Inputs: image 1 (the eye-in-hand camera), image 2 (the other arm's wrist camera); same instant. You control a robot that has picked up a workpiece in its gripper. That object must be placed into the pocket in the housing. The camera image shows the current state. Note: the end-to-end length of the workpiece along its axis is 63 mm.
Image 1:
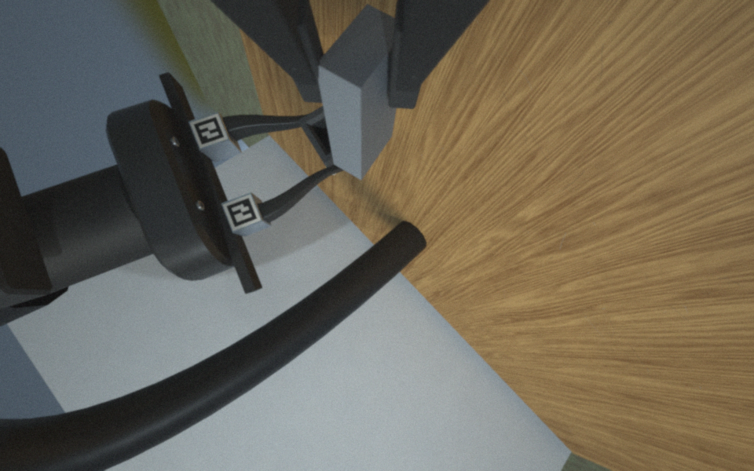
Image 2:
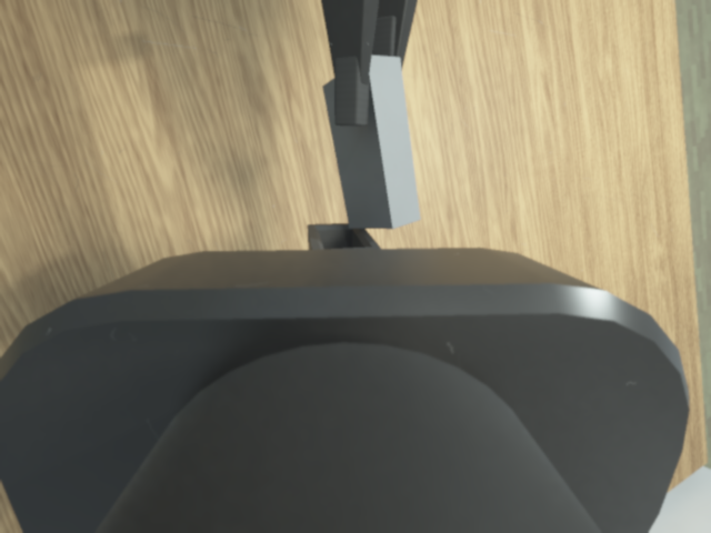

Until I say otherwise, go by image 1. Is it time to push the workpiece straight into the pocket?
Not yet. Tilt the workpiece's tail end 5° to the left and 13° toward the viewer, pivoting on its tip. Turn it 27° clockwise, as seen from its tail end. Shift the workpiece 0.8 cm to the left and 1.9 cm away from the viewer. Then guide it straight in.

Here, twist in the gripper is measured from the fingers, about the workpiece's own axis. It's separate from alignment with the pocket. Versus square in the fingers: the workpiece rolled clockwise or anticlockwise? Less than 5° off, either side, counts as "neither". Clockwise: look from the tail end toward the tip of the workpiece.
clockwise

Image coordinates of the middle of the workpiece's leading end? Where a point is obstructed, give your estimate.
[363, 150]

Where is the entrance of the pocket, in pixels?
[343, 122]

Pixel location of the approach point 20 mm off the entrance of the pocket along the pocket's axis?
[338, 104]

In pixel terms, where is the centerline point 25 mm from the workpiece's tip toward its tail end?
[363, 119]

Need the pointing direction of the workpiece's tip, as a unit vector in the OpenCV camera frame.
[-0.05, 0.27, 0.96]

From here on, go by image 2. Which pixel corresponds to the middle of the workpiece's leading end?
[382, 224]

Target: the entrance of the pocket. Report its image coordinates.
[340, 235]

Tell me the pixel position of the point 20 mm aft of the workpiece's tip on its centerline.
[375, 180]

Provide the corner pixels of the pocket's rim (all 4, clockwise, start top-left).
[318, 226], [352, 225], [366, 245], [324, 247]

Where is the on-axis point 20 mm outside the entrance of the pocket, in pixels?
[340, 190]

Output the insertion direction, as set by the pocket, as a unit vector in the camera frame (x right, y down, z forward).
[-0.01, 0.92, 0.39]

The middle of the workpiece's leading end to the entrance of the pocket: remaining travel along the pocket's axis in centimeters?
0.4 cm

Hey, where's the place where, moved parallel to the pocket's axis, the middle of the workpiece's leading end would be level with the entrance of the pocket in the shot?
[382, 233]

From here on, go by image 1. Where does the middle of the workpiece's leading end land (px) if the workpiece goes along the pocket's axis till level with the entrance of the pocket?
[363, 152]

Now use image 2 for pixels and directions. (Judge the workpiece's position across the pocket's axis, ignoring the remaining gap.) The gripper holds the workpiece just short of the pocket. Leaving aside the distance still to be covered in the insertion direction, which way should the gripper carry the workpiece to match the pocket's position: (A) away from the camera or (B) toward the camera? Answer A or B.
B

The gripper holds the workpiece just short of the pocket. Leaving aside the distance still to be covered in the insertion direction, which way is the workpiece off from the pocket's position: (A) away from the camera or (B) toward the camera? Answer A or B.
A

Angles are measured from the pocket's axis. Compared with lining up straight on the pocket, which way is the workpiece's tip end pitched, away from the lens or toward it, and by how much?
Toward the lens, 7°

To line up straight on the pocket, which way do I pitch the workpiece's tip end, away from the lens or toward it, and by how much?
Away from the lens, 7°
